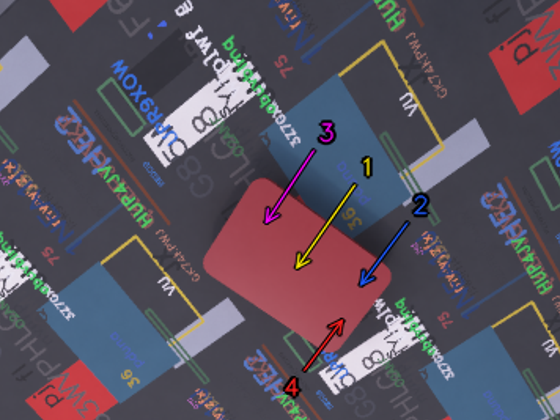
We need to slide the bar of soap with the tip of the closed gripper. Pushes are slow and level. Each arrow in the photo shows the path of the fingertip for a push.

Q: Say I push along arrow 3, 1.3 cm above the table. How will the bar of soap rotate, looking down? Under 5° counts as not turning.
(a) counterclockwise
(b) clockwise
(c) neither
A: a
